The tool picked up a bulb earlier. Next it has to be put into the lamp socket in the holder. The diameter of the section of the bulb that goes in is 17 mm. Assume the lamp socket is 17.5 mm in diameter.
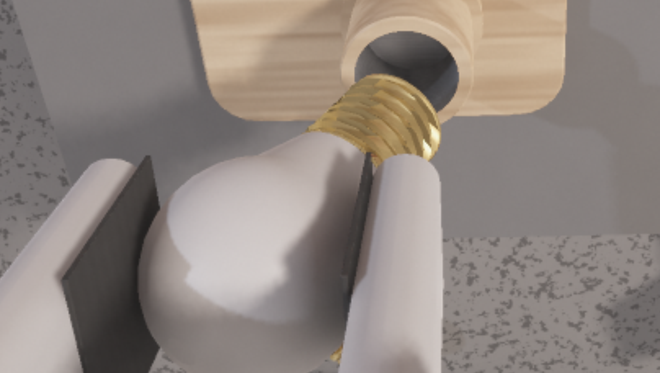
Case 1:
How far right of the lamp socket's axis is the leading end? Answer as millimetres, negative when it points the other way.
-1.0
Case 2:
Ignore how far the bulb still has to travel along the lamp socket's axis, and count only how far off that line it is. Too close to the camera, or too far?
Too far.
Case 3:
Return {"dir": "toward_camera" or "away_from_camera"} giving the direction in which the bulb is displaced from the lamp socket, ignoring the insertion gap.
{"dir": "away_from_camera"}
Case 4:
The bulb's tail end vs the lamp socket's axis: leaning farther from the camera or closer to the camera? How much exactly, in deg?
5 degrees farther
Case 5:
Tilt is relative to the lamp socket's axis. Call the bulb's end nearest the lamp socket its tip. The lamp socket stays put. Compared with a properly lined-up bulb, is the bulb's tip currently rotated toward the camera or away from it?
The tip is rotated 5° toward the camera.
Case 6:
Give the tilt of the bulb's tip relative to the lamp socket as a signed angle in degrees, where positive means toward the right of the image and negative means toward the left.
+25°
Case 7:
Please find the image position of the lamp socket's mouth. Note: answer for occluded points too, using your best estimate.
[406, 77]
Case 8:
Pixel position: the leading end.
[395, 118]
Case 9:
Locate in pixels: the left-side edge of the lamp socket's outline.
[354, 71]
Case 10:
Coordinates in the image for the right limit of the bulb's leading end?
[439, 136]
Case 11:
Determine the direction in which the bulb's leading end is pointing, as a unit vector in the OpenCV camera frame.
[0.44, -0.47, 0.77]
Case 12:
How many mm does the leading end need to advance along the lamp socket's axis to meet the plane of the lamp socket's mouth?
10.6 mm
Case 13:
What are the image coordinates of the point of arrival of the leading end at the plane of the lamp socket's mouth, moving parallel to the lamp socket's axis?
[399, 81]
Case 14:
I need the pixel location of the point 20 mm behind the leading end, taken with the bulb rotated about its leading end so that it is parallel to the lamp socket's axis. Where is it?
[386, 202]
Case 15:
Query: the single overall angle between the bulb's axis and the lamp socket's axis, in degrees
26
